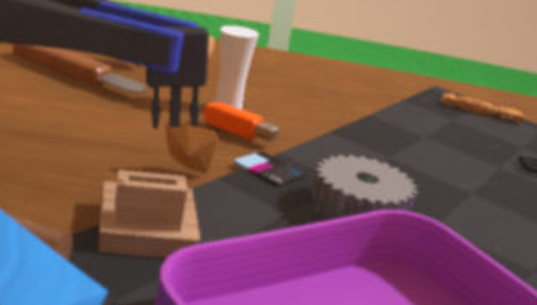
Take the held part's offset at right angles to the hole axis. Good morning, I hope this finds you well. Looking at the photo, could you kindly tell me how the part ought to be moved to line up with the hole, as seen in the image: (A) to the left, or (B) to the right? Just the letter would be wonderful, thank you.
A
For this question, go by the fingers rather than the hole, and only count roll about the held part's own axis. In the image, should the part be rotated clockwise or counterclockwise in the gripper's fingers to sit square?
clockwise
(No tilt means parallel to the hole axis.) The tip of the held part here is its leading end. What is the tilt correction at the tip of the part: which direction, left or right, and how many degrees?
Left, 5°
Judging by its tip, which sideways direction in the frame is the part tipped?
Right
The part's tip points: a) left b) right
b
